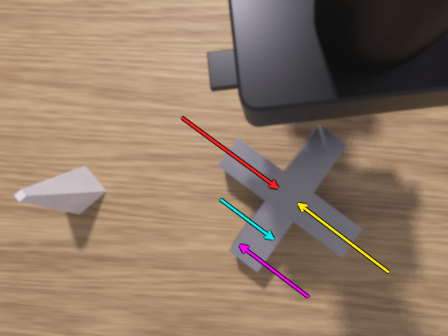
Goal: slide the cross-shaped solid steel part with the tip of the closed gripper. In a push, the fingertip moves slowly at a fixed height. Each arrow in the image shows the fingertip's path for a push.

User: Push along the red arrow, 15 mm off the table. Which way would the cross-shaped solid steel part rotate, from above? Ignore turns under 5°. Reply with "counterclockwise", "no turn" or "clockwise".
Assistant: no turn

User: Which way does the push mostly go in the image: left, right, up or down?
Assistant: right

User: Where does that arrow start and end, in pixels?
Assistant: From (182, 118) to (276, 187)
